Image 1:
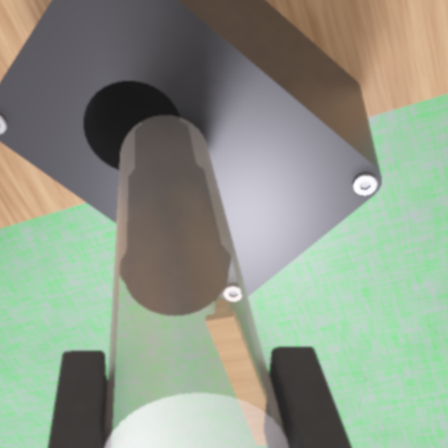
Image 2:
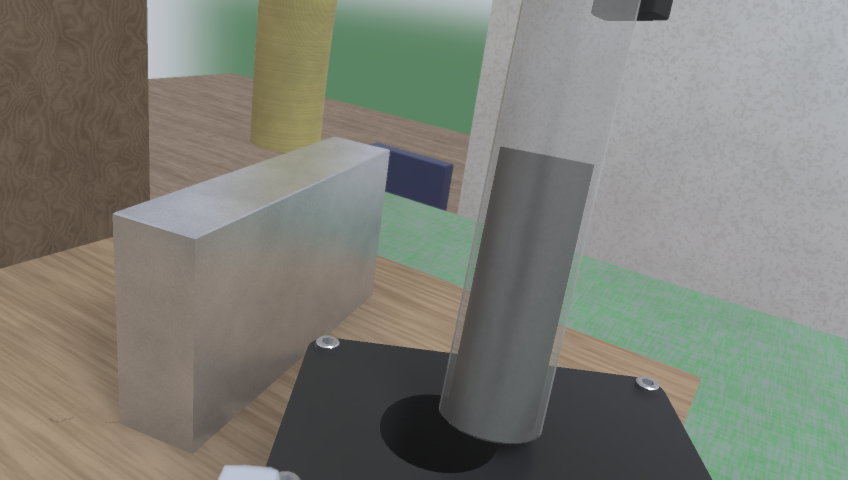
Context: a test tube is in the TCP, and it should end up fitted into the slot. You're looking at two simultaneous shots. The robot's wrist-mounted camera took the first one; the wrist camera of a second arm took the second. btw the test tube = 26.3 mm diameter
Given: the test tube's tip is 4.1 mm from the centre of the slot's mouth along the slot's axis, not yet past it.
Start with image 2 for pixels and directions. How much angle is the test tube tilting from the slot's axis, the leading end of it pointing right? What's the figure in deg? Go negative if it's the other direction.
-1
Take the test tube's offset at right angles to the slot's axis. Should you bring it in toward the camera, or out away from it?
In toward the camera
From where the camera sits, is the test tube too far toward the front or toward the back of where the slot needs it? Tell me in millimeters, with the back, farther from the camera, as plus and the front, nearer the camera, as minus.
+2.8 mm
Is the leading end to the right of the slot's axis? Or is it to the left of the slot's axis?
Right
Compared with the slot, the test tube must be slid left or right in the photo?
Left
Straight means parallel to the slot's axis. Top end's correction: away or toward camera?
toward
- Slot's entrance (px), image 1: [132, 129]
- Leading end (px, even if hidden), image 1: [164, 157]
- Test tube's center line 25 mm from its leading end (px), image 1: [167, 191]
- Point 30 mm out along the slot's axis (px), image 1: [113, 180]
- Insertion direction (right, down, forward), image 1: [0.16, -0.62, 0.77]
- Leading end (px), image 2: [489, 420]
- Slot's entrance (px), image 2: [439, 430]
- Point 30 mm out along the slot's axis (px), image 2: [458, 326]
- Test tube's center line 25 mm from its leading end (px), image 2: [509, 326]
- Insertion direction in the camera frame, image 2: [-0.14, 0.92, 0.36]
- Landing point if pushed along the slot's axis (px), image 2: [486, 433]
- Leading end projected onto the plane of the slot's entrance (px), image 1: [166, 151]
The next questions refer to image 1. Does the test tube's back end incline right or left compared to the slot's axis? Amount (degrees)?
Right, 7°
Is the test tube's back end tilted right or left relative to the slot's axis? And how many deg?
Right, 7°
